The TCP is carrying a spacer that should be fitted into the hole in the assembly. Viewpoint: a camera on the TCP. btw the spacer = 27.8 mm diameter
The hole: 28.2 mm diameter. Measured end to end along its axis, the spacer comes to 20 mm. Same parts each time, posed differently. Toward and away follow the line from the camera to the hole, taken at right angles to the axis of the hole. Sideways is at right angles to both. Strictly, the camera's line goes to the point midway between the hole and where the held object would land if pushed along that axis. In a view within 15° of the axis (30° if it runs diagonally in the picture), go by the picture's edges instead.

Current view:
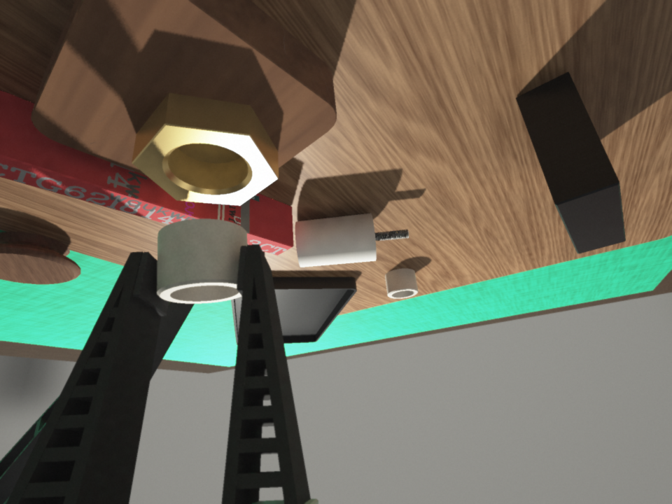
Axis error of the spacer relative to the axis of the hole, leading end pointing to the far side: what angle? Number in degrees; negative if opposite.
-4
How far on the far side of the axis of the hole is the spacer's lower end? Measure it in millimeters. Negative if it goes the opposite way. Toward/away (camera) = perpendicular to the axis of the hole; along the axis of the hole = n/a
-3.1
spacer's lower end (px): [204, 236]
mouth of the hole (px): [209, 171]
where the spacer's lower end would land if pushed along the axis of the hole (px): [208, 166]
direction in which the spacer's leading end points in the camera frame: [-0.13, -0.94, 0.31]
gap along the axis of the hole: 28.1 mm

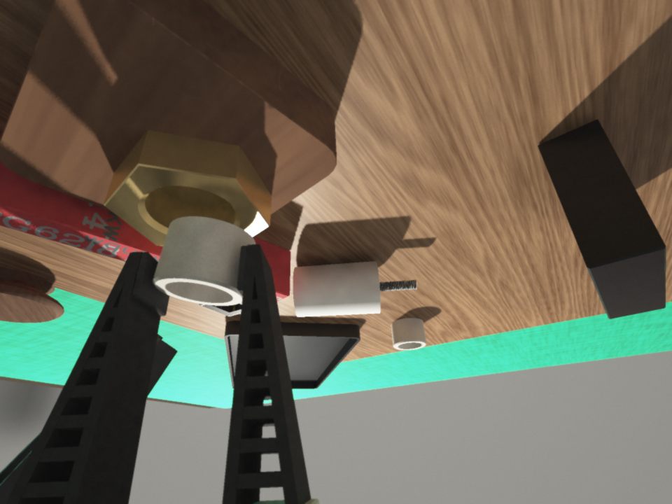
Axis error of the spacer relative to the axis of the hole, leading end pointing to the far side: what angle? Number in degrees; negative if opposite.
-8
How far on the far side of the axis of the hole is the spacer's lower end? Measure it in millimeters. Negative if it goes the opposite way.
2.5
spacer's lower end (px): [213, 237]
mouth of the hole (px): [191, 216]
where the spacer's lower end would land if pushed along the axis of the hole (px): [215, 224]
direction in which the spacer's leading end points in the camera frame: [0.09, -0.91, 0.41]
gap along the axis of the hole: 4.9 mm
